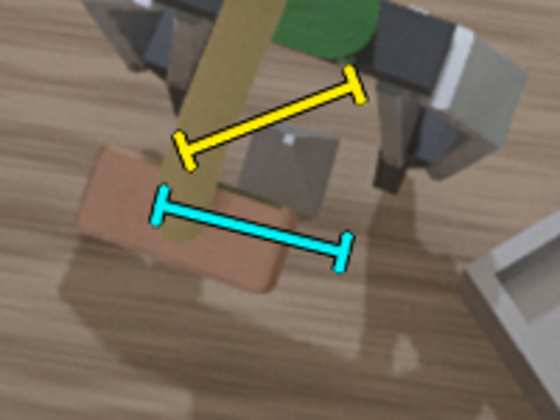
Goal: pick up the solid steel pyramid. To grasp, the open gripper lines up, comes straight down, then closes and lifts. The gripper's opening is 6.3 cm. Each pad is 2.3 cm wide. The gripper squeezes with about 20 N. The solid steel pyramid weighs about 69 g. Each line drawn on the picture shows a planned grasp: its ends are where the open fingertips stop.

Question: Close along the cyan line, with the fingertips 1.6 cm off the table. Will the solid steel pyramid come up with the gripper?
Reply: No.
